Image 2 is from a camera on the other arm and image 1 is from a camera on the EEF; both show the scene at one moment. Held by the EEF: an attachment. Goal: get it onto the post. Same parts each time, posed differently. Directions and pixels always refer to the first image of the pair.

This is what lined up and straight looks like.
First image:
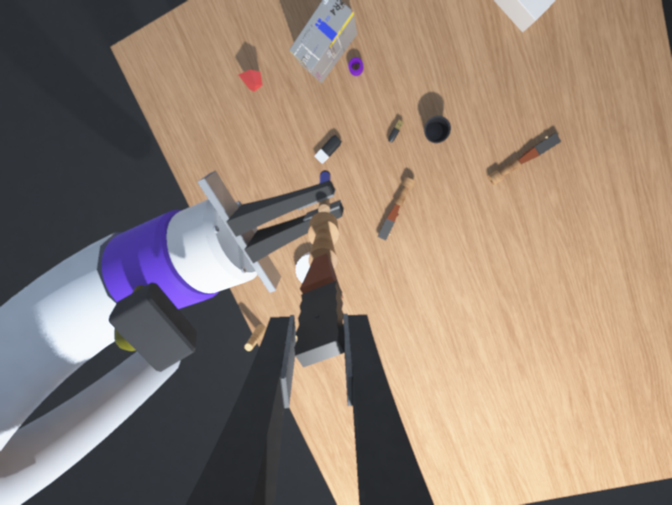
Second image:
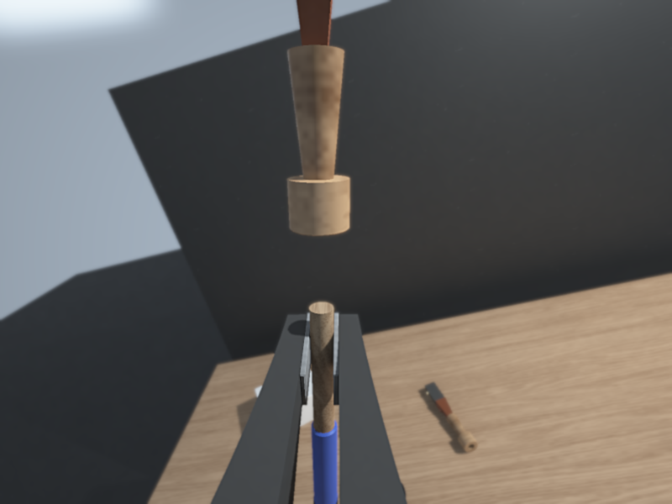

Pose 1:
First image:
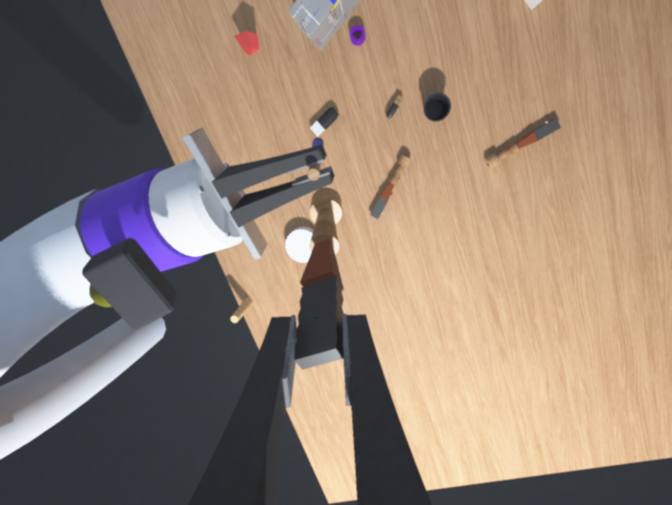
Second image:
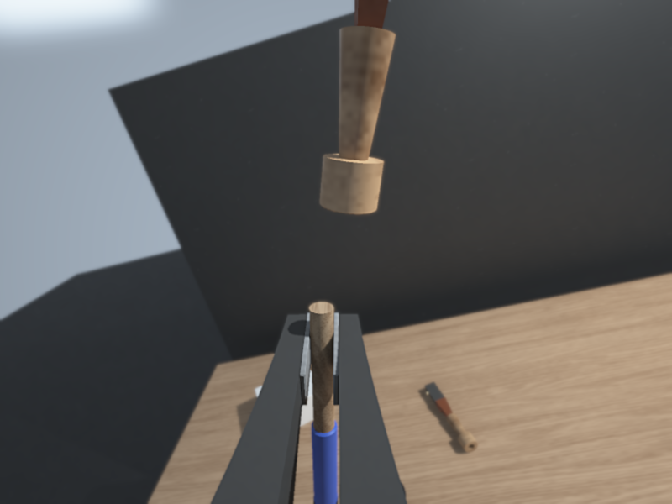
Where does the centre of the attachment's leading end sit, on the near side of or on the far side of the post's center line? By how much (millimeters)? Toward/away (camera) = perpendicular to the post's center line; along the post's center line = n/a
far side, 4.6 mm
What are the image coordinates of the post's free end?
[313, 174]
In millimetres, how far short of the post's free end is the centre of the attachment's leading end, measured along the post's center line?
29.6 mm

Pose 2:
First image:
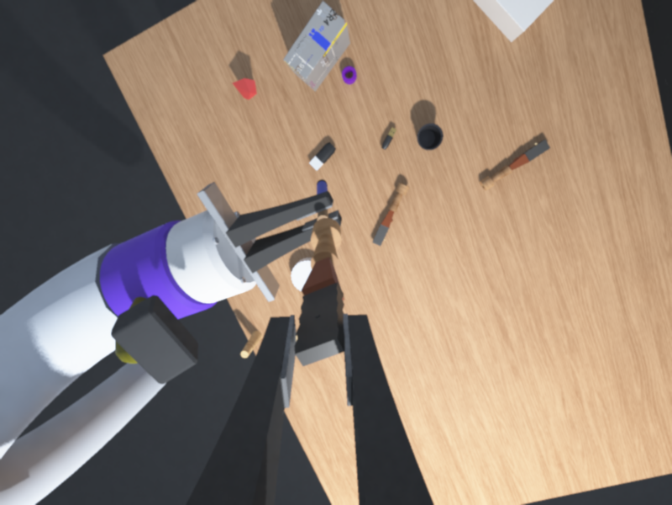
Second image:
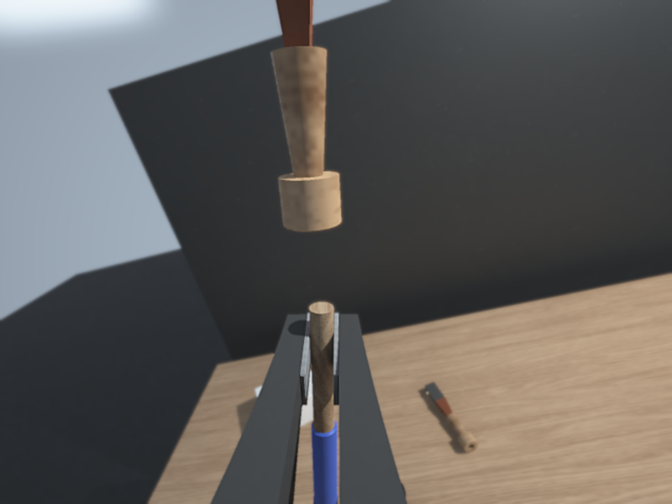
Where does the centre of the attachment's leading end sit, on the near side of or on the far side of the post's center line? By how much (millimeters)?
near side, 3.2 mm
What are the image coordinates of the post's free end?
[322, 220]
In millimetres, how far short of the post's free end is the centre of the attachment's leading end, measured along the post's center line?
25.2 mm

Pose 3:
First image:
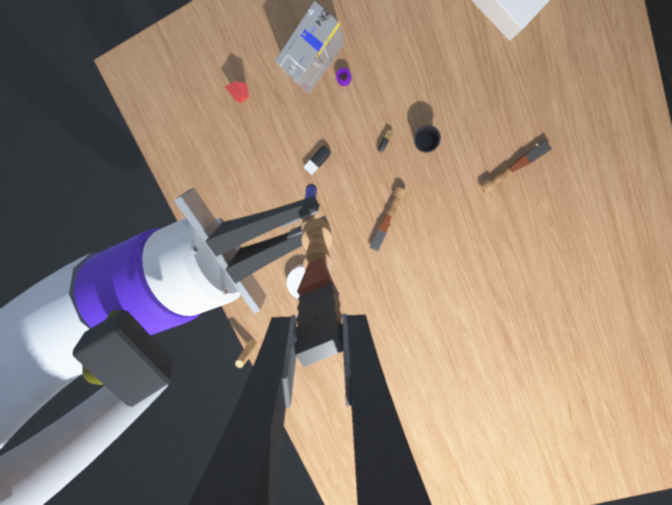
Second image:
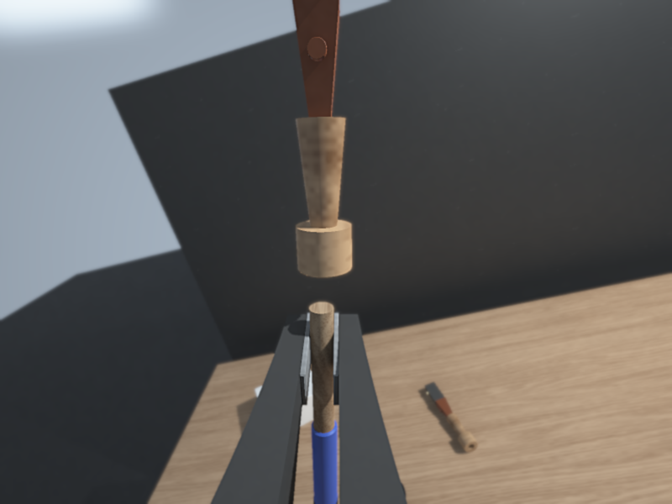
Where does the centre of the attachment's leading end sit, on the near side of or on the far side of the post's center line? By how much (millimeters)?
near side, 2.0 mm
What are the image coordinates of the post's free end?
[307, 227]
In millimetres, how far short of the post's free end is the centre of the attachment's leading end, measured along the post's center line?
10.5 mm

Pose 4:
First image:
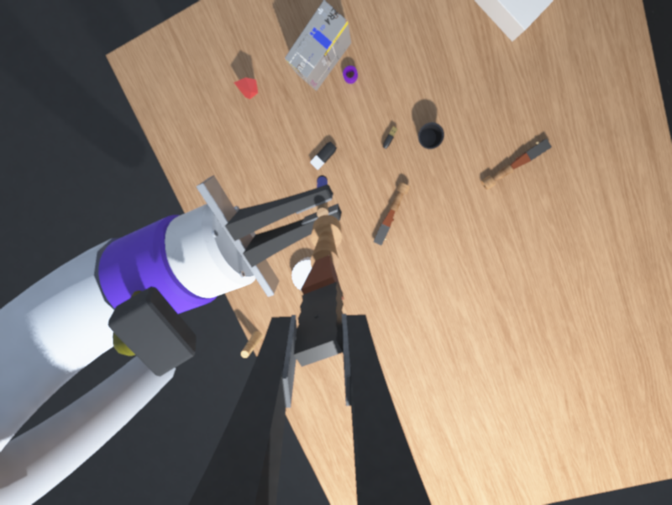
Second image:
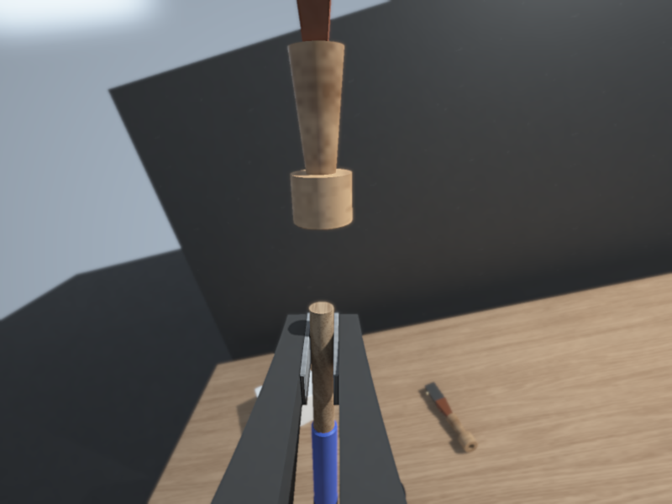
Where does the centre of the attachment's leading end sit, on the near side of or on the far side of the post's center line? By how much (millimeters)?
near side, 0.2 mm
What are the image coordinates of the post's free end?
[322, 213]
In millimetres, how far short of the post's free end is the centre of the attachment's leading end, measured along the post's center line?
26.0 mm
